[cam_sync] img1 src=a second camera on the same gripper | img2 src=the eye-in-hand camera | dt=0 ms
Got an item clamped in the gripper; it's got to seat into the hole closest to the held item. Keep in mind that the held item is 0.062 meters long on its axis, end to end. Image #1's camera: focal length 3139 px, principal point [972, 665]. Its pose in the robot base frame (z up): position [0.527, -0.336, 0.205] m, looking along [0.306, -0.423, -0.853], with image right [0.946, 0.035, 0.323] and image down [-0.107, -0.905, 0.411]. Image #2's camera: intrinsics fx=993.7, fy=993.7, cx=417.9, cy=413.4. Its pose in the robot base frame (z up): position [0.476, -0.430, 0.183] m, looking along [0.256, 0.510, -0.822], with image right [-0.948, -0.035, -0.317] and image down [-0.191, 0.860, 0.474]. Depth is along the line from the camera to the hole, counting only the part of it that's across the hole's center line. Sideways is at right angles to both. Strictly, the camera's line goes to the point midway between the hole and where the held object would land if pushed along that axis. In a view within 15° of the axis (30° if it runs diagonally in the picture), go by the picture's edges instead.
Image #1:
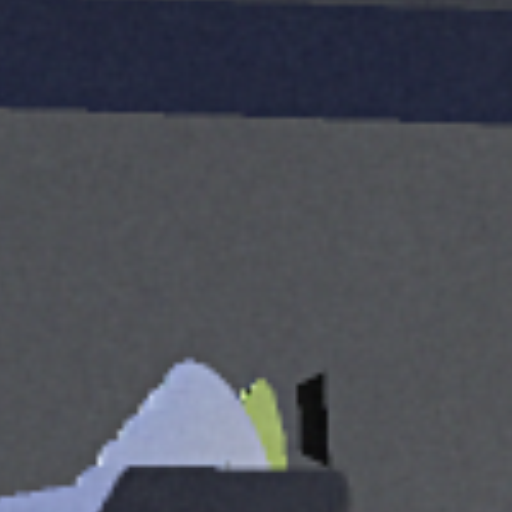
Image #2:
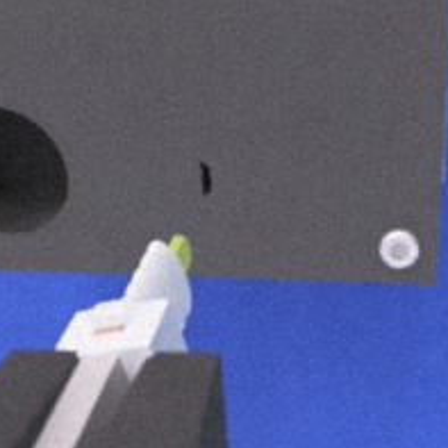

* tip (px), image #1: [272, 413]
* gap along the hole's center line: 12 mm
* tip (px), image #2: [186, 242]
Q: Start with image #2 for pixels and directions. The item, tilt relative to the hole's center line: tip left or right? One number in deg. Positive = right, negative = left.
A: -2
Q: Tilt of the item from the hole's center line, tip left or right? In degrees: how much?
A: left, 2°
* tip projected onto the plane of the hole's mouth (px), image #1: [322, 324]
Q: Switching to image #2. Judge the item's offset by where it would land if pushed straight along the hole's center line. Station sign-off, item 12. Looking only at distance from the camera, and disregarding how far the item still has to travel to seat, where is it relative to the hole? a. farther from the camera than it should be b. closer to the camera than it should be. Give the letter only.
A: a
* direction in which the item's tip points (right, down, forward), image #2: [0.01, -0.57, 0.82]
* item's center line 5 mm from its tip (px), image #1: [248, 447]
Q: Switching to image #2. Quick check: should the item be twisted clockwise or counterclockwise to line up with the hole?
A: clockwise
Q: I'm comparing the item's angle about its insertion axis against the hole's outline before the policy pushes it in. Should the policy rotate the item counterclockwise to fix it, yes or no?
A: No.
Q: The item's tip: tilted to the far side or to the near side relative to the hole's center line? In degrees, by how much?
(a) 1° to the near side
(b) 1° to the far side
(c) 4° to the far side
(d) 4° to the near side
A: d
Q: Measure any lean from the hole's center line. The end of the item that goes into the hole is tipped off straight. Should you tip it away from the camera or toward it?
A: away
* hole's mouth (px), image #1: [313, 420]
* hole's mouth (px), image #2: [206, 179]
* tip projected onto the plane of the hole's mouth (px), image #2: [203, 212]
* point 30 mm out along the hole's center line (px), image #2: [155, 263]
